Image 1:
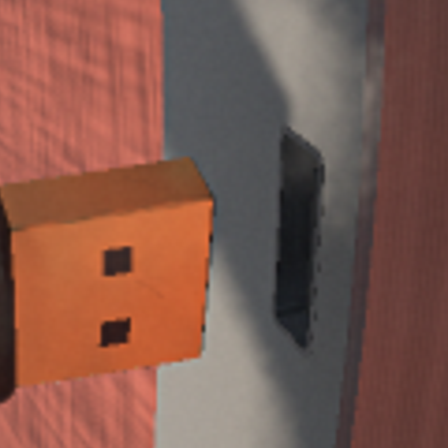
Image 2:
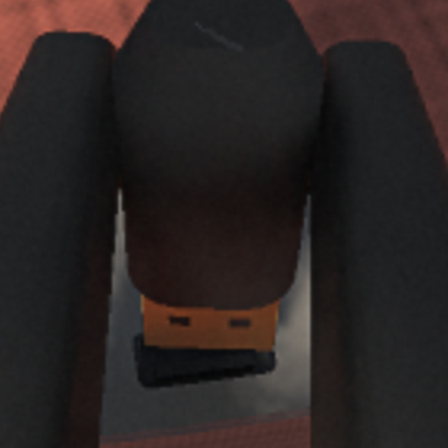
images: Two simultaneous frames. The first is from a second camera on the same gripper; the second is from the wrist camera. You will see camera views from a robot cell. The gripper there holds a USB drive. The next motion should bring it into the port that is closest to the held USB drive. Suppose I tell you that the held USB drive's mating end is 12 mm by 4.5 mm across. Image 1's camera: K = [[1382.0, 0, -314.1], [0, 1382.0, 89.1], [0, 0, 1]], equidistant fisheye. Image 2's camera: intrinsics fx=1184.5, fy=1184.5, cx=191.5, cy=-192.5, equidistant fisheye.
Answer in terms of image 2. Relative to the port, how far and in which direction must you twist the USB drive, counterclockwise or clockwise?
Twist it 11.8° counterclockwise.

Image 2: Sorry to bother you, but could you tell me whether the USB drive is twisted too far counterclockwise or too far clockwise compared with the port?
Clockwise

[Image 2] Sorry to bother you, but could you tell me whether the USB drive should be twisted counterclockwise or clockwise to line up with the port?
Counterclockwise

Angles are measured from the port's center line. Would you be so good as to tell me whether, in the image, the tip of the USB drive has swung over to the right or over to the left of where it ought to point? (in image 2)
It has swung 3.3° over to the right.

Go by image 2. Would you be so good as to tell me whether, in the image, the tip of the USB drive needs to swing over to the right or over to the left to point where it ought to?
It needs to swing 3.3° over to the left.

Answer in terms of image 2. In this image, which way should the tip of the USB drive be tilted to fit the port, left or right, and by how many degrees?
Left, 3.3 degrees

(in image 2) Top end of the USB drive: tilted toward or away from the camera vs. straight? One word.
away
